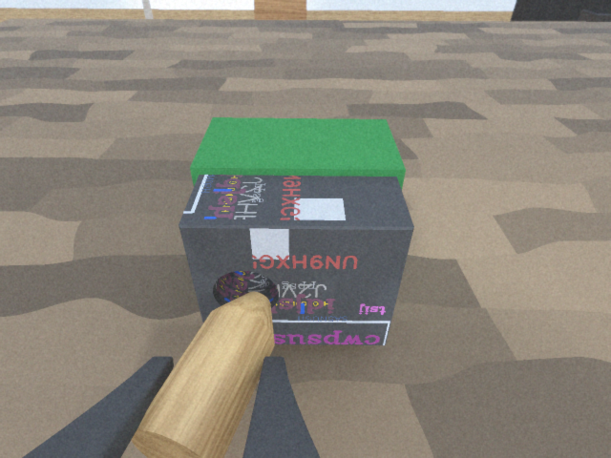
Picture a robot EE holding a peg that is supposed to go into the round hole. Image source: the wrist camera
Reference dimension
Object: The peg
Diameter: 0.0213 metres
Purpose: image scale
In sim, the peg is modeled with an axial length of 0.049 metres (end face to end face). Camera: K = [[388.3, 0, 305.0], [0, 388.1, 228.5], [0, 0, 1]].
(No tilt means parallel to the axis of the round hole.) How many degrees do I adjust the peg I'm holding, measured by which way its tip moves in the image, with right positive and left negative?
-18°
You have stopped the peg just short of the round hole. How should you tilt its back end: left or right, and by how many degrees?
Right, 18°
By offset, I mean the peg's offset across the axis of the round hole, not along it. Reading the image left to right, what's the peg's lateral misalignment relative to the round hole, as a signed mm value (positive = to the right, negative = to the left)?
+4.2 mm
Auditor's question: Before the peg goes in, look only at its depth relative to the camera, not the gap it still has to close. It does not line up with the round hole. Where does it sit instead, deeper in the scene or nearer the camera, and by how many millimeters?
Nearer the camera, 1.2 mm
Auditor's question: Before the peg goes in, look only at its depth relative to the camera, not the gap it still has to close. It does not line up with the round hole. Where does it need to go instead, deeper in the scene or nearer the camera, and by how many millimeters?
Deeper in the scene, 1.2 mm
